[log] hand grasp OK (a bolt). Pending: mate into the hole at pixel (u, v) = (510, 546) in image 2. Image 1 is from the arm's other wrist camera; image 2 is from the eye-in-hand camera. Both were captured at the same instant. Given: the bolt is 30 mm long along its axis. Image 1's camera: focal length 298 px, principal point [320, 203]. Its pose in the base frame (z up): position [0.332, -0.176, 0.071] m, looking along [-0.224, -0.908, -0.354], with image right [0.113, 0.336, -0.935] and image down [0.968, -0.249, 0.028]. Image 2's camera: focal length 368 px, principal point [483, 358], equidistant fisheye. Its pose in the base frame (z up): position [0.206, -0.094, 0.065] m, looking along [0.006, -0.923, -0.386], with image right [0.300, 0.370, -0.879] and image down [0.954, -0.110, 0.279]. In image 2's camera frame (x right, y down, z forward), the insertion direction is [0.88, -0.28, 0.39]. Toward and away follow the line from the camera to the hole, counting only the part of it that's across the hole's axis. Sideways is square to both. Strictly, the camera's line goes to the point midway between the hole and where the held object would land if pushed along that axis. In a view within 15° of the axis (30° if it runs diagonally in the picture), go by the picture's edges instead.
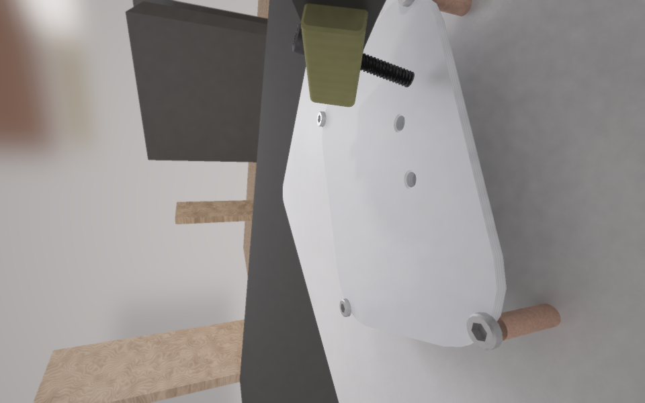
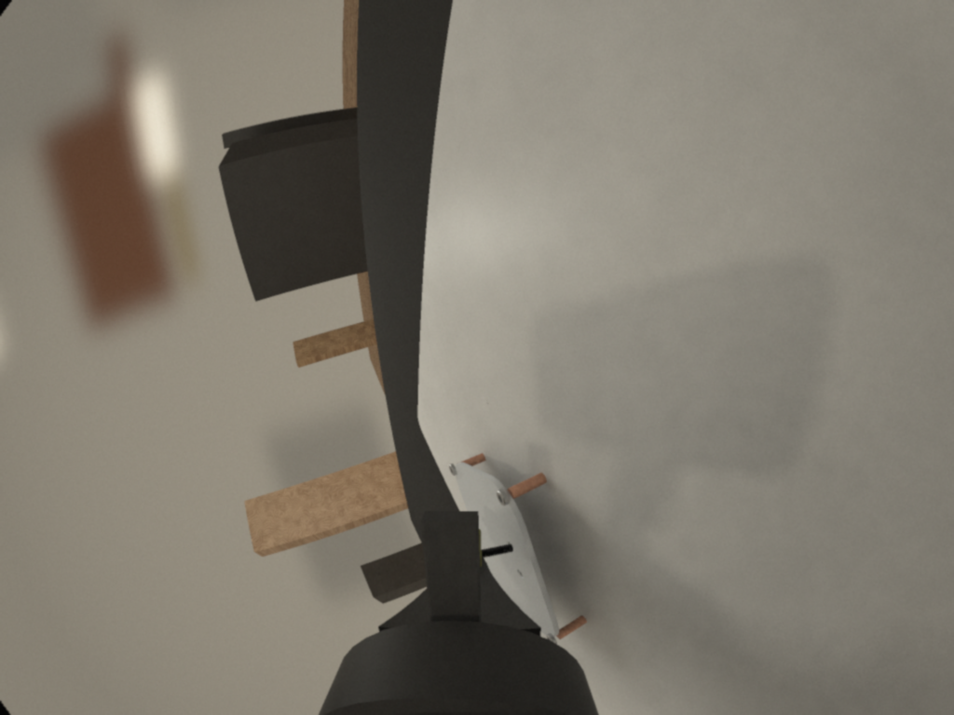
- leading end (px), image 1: [410, 79]
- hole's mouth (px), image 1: [399, 123]
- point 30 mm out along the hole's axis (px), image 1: [298, 115]
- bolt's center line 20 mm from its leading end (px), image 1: [336, 52]
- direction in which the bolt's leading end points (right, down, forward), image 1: [0.94, 0.22, 0.25]
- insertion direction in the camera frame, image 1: [0.93, -0.03, 0.35]
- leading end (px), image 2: [511, 547]
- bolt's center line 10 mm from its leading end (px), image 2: [489, 552]
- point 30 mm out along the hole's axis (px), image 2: [451, 574]
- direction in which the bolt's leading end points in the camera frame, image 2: [0.94, -0.02, 0.34]
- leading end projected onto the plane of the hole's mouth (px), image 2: [518, 544]
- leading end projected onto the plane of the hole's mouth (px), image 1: [420, 81]
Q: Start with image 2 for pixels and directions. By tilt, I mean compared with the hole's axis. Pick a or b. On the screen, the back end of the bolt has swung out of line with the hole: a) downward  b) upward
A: b
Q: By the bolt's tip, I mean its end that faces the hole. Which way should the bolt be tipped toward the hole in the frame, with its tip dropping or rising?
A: rising
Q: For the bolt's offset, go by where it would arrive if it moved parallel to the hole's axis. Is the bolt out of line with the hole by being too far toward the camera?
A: Yes
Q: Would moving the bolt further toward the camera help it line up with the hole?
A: No
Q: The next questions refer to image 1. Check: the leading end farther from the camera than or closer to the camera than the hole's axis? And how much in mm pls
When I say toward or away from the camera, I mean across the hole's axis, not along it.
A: 6 mm closer
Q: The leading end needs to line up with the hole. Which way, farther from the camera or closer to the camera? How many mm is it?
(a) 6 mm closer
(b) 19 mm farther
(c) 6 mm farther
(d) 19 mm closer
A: c
